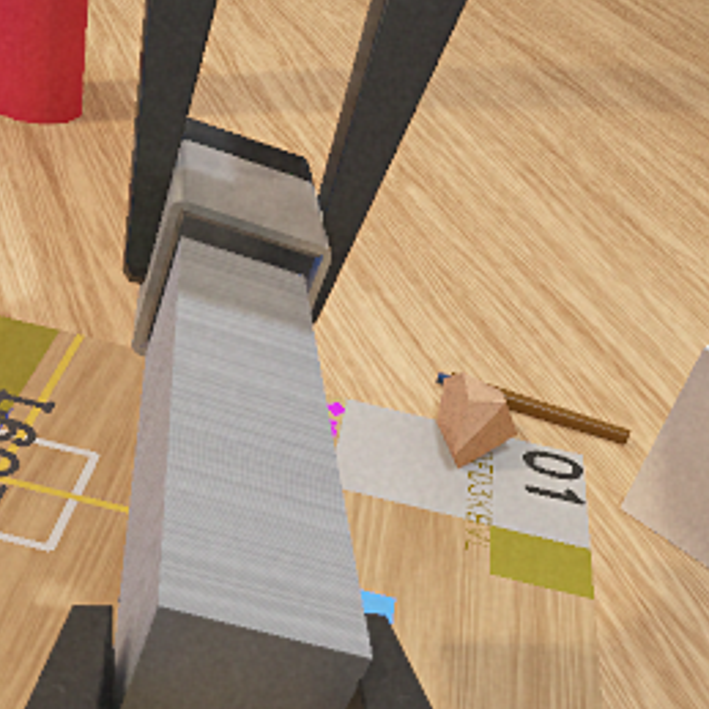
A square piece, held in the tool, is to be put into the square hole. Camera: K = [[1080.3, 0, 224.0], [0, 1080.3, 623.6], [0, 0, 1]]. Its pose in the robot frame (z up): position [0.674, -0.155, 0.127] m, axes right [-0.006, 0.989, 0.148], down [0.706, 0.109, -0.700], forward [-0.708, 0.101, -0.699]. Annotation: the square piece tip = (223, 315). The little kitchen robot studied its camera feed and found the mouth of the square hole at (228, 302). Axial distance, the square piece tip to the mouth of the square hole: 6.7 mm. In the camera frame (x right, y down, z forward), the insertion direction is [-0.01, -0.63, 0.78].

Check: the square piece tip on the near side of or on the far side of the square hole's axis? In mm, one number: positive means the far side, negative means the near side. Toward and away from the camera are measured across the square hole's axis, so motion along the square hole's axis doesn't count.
-0.4

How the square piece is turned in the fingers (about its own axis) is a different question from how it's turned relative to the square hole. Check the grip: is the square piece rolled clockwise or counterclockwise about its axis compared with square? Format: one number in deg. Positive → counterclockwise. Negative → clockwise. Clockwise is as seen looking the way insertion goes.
-15.6

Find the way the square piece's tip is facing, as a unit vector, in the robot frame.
[-0.99, 0.00, -0.11]

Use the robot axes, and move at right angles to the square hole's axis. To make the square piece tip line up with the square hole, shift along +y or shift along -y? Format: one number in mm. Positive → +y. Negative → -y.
1.1

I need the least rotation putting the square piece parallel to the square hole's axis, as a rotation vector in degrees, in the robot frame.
[0, 0, 0]

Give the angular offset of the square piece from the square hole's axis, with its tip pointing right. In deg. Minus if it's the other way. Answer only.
0.0

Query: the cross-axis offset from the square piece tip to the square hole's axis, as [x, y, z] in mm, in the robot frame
[0.0, 1.1, -0.2]

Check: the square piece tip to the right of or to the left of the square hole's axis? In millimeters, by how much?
1.0 mm left

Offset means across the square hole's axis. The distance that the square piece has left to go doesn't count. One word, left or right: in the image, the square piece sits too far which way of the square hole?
left
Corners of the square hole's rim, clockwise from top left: (183, 216), (315, 259), (269, 380), (145, 343)
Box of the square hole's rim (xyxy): [145, 216, 315, 380]
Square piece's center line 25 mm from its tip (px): (224, 380)
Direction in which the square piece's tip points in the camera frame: [-0.01, -0.63, 0.78]
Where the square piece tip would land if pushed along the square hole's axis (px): (223, 300)
